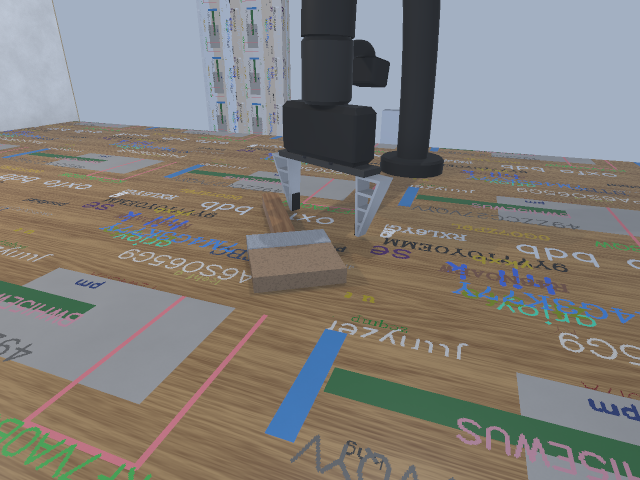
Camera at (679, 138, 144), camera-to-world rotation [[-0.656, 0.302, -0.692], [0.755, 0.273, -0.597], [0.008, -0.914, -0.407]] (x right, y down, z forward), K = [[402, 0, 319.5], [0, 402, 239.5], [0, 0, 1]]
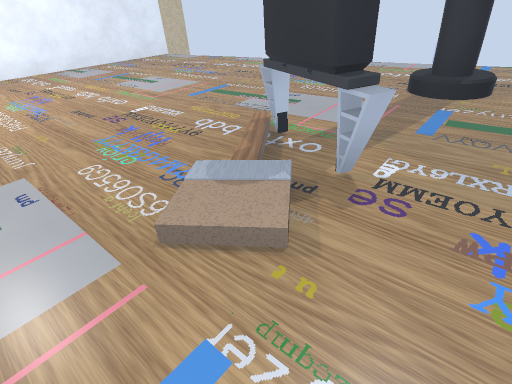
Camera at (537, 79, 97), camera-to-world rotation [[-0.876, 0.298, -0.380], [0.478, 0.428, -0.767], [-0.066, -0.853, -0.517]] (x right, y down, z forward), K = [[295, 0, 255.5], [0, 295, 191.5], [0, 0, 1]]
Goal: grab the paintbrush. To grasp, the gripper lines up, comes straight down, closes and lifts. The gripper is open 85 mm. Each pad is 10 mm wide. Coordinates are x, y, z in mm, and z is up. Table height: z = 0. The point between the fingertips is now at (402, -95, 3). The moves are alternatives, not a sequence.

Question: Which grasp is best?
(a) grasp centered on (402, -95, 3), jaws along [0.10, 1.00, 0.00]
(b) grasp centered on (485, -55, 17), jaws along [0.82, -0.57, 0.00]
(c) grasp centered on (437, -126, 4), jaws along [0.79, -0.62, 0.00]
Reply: (c)

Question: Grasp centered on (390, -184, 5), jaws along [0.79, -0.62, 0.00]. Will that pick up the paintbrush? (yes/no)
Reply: no

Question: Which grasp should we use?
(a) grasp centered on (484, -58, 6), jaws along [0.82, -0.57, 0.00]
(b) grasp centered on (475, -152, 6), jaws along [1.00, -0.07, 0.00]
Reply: (a)

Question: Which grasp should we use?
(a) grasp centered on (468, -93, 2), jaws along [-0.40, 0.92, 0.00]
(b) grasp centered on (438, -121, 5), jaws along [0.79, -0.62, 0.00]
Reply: (b)
